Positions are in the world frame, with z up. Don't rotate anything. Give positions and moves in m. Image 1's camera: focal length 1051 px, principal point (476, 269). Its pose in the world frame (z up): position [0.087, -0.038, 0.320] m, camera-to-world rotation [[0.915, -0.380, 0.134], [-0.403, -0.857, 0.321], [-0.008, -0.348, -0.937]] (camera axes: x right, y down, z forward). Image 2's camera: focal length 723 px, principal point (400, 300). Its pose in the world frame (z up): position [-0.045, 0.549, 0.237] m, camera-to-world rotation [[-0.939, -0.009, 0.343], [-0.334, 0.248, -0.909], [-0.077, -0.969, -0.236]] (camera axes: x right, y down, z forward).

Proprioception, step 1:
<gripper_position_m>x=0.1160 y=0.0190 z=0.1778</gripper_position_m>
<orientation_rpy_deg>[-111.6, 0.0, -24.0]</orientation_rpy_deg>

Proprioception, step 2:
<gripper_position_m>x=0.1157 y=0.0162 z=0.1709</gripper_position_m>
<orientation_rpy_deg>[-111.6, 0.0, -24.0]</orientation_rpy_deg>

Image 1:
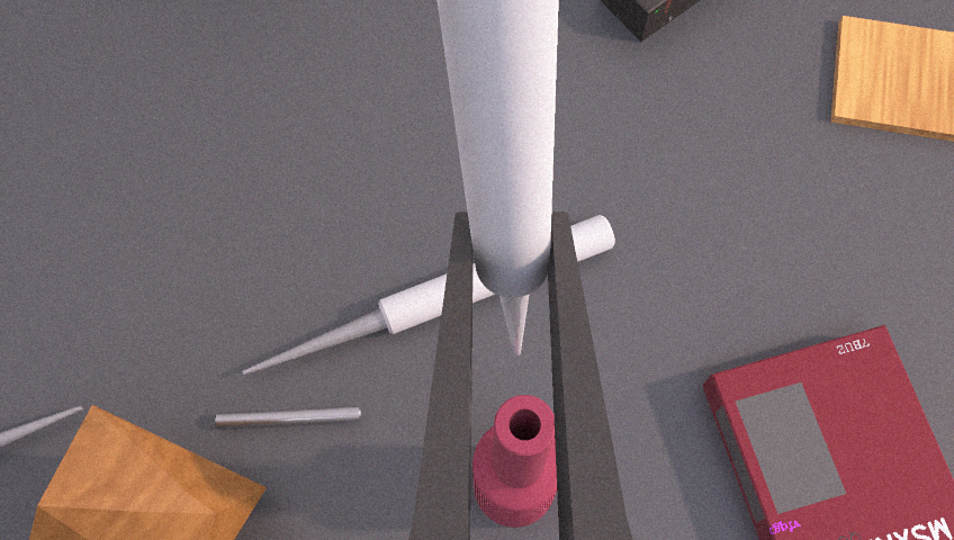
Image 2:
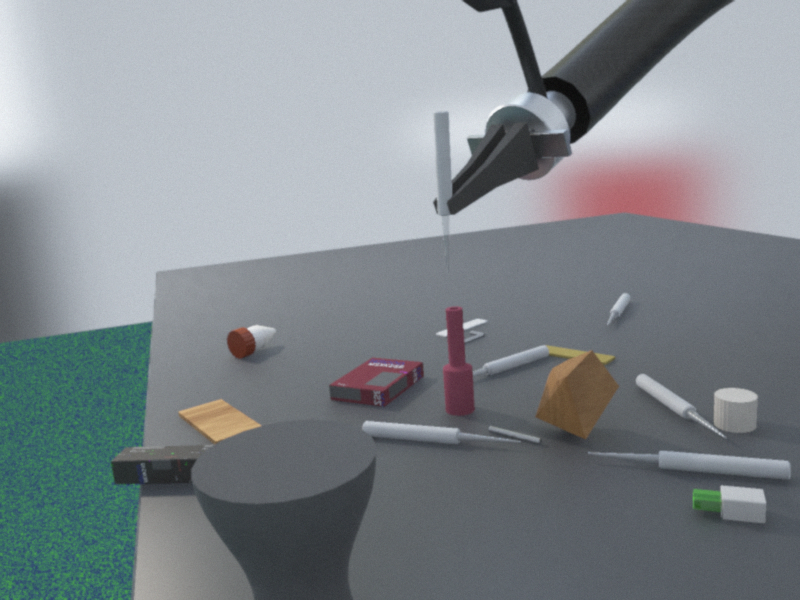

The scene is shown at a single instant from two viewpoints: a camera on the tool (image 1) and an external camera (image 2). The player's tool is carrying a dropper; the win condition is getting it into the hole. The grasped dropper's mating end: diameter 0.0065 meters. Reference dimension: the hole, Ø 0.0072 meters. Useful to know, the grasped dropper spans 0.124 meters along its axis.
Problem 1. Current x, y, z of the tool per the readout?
x=0.1157 y=0.0162 z=0.1709
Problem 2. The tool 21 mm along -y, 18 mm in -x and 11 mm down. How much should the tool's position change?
x=-0.0180 y=-0.0210 z=-0.0110
